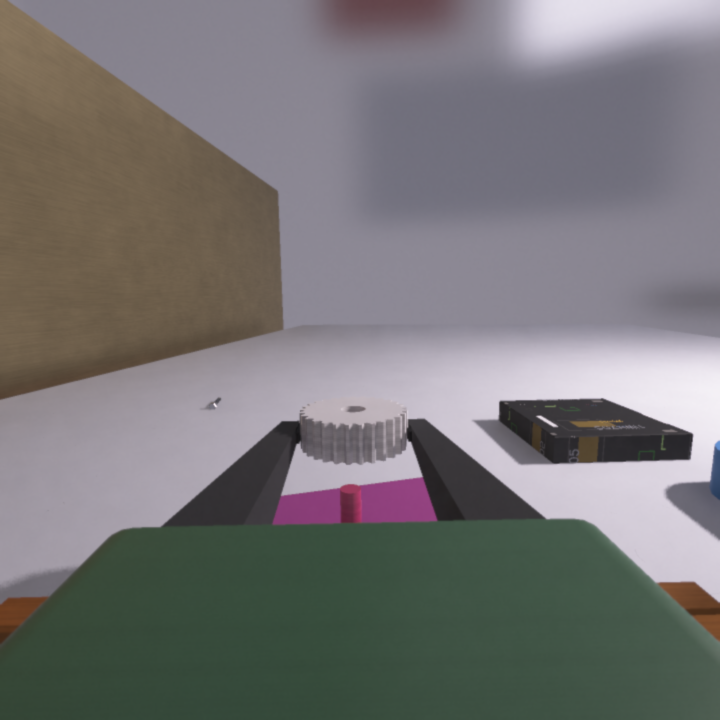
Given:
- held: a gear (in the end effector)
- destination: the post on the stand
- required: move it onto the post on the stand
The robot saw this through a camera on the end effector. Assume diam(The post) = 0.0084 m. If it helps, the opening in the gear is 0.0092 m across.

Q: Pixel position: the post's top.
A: (350, 488)
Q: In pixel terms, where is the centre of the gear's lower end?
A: (354, 444)
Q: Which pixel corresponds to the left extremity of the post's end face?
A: (339, 488)
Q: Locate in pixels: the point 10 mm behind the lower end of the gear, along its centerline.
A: (353, 418)
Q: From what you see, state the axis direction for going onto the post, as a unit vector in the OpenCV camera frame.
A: [0.01, 0.99, 0.15]
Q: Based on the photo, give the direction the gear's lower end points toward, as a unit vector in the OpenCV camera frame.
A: [0.01, 0.99, 0.16]
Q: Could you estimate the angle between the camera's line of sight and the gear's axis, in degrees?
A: 70 degrees
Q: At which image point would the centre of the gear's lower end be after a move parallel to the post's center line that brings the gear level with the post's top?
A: (354, 493)
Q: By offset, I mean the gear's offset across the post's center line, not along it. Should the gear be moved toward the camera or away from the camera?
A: away from the camera
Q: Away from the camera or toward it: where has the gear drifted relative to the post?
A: Toward it
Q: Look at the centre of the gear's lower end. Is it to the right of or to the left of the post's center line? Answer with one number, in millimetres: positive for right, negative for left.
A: +1.6
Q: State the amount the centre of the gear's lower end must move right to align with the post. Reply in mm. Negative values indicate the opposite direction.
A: -1.6
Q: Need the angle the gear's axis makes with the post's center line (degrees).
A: 0 degrees
